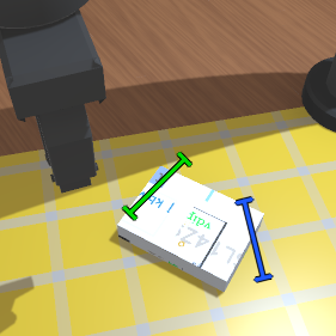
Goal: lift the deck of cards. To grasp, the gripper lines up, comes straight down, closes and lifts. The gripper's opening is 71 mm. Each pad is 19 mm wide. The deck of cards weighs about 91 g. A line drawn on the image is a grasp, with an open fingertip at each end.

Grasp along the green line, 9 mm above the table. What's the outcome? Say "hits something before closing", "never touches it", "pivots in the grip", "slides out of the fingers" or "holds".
hits something before closing
